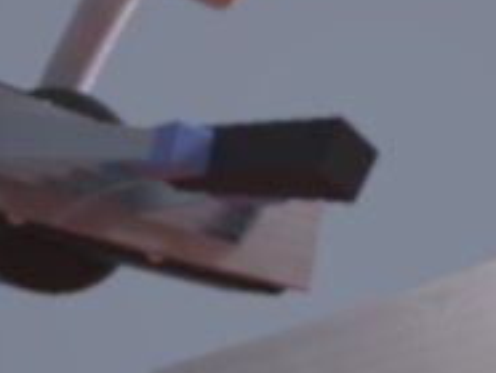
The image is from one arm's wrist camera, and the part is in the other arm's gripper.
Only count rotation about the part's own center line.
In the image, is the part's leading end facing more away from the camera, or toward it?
toward

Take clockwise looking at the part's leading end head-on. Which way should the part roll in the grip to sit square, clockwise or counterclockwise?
counterclockwise

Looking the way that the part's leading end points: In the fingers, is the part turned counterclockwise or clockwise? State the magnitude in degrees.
17 degrees counterclockwise
